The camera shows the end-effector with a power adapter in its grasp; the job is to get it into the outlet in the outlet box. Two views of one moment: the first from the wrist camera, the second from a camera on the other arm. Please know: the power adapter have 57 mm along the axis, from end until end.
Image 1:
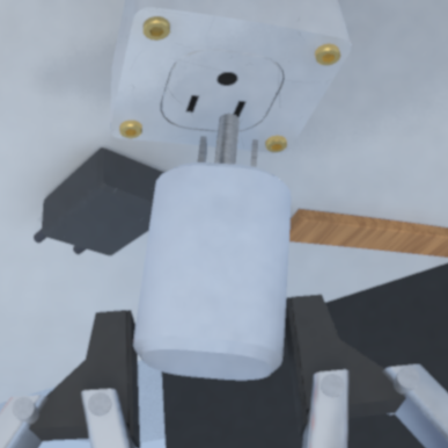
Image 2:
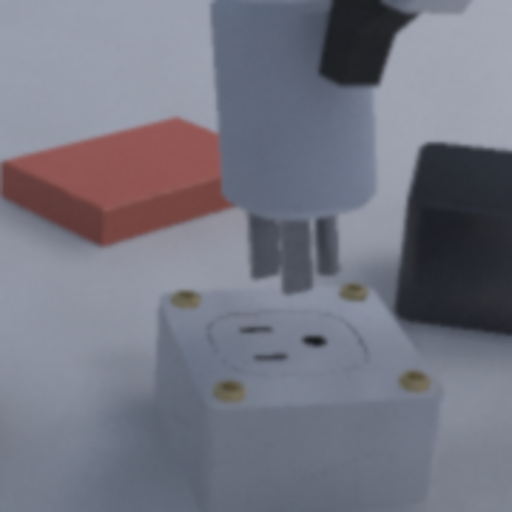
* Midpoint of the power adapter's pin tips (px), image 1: (229, 132)
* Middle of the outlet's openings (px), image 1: (221, 93)
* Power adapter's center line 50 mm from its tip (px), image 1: (210, 331)
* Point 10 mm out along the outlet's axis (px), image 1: (224, 123)
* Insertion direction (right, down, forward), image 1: [-0.07, -0.93, 0.37]
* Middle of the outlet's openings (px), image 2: (287, 342)
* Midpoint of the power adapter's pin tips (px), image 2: (303, 279)
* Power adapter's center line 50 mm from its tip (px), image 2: (290, 31)
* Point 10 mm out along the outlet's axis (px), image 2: (291, 298)
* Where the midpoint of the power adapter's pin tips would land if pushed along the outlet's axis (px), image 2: (297, 342)
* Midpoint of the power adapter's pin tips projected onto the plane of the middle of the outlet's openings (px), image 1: (224, 88)
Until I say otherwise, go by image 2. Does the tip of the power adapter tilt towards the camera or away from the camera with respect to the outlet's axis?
Towards
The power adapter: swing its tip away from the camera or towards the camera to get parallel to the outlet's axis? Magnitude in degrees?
Away, 6.2°
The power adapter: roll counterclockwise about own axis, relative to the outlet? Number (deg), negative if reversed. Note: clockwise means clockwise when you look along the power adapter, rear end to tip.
+16.2
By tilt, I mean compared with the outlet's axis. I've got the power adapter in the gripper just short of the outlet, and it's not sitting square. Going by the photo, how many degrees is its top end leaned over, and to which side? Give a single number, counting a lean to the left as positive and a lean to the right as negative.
7.6°
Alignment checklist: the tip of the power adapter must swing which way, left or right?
left
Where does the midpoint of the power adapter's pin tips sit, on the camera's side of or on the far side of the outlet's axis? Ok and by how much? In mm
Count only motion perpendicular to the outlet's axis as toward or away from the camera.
Far side, 0.3 mm
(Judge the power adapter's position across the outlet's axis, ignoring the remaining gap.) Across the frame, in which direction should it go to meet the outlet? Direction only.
left
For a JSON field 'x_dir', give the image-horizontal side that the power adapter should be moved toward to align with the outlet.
left
